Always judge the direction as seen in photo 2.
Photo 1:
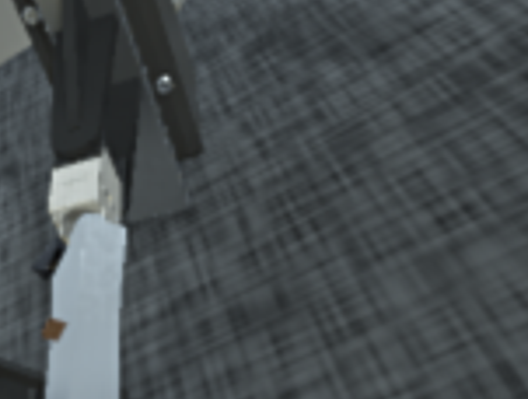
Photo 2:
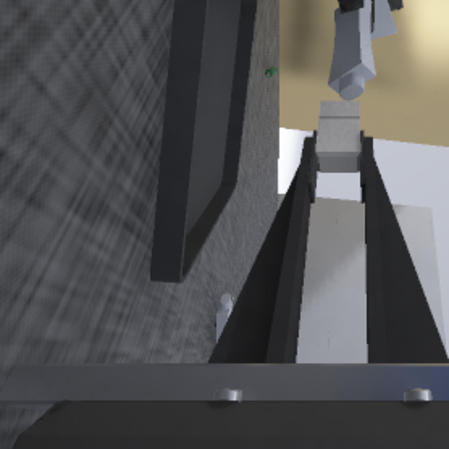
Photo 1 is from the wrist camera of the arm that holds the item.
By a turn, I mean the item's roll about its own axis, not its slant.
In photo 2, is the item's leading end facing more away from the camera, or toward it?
toward
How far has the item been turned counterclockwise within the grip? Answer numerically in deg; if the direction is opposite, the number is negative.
22
